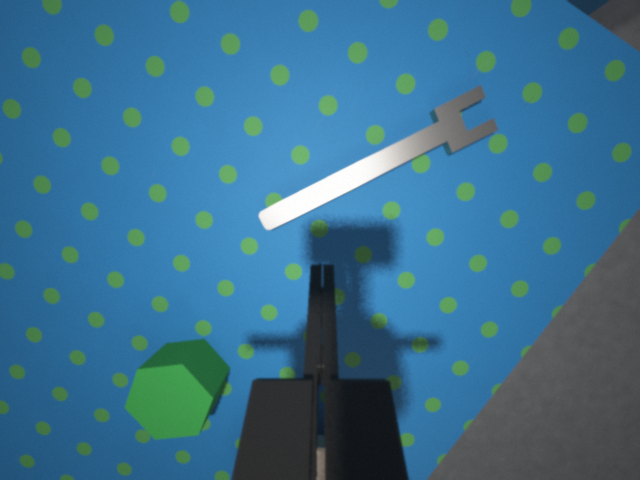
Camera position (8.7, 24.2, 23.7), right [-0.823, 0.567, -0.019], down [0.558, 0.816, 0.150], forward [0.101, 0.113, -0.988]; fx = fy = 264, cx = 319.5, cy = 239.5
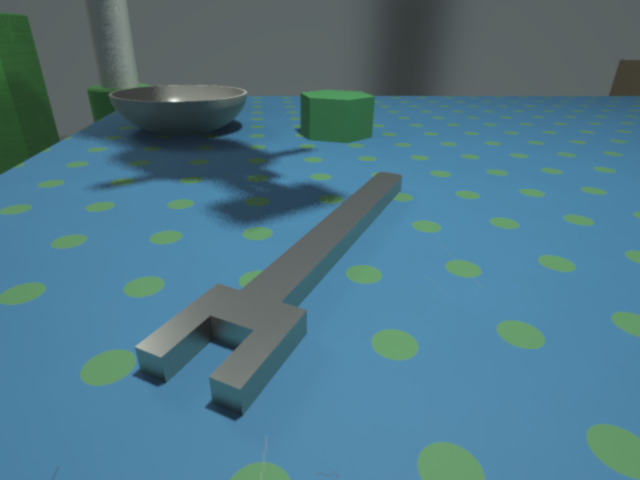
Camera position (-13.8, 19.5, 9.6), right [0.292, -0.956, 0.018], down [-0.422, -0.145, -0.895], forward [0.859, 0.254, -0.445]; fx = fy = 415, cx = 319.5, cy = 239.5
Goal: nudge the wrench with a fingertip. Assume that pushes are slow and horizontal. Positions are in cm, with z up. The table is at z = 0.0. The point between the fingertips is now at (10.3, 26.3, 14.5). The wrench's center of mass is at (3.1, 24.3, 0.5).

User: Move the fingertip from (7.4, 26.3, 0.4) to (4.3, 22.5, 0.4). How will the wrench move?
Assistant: It slides, and turns clockwise by about 15° (seen from above).
